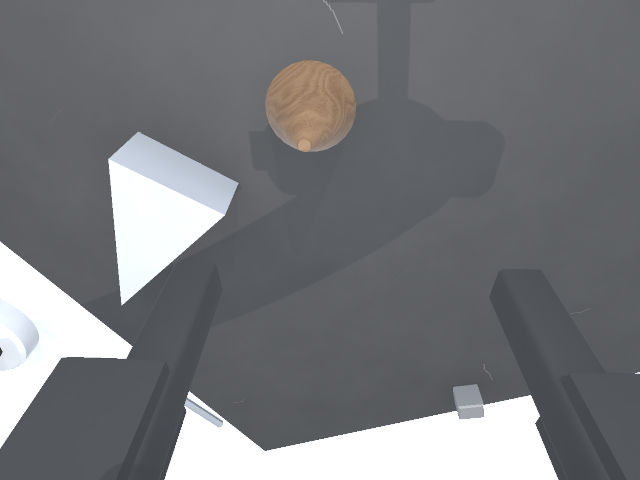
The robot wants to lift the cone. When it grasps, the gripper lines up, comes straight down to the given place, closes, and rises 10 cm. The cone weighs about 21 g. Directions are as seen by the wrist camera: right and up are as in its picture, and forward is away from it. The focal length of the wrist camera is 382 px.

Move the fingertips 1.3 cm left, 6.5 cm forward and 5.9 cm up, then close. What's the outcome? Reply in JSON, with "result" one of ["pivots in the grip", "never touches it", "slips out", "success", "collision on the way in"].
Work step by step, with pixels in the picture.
Open fingertips: (227, 141) and (402, 143)
Their height above the table: 3.8 cm
Way in: clear.
The fingers overlap it by 1.0 cm from their tips.
Width at the pads: 1.3 cm
Once gripped, the pads press on it about 25° from head-on.
Weight: about 21 g
Center of mass: (309, 118), 0.1 cm horizontally from the middle of where it's gripped
The pads can hold that.
Answer: {"result": "success"}
